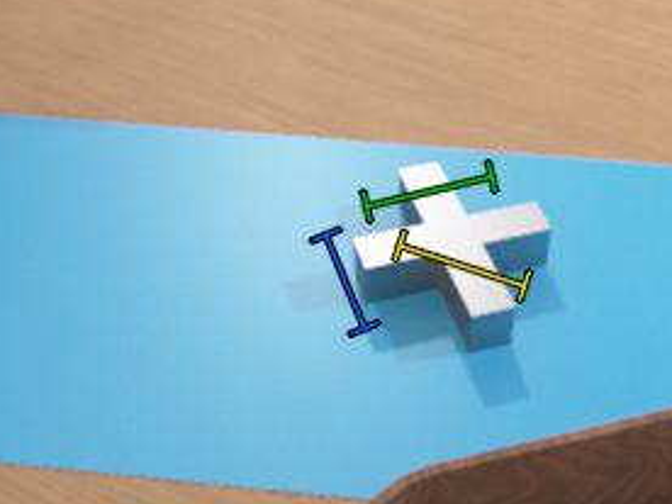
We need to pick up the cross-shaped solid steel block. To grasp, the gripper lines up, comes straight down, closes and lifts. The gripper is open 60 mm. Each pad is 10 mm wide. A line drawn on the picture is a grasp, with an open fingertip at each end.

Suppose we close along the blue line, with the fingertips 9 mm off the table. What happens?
The fingers miss it, and close on air.
